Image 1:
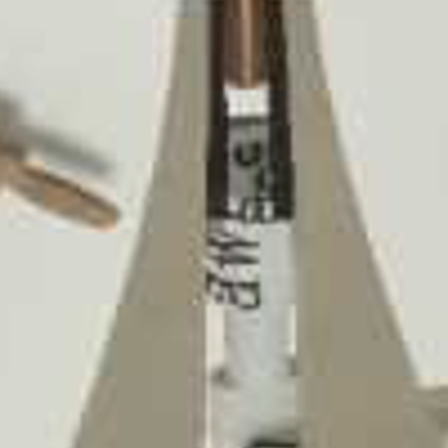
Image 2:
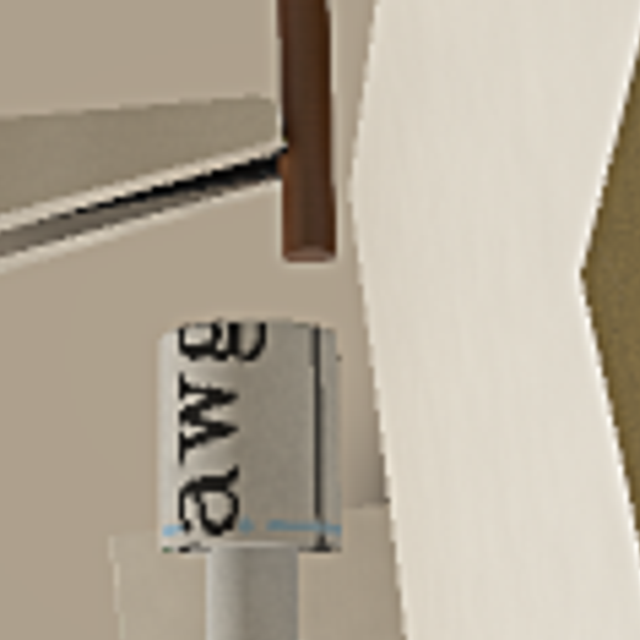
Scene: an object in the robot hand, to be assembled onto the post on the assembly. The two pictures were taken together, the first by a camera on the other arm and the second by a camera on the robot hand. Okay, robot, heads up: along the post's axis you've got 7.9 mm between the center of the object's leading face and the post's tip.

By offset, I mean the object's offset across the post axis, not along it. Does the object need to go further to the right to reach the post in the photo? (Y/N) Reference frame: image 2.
Y
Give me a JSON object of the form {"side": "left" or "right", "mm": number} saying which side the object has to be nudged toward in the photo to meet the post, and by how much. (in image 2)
{"side": "right", "mm": 6}
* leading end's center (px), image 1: [254, 155]
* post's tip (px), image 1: [246, 76]
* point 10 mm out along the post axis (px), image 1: [247, 137]
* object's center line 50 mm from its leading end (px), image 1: [258, 402]
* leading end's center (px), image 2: [248, 337]
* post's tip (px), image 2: [309, 256]
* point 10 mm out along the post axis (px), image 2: [311, 357]
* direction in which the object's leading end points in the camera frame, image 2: [-0.01, -0.98, 0.19]
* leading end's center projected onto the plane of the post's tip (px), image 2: [248, 258]
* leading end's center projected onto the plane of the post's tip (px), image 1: [254, 106]
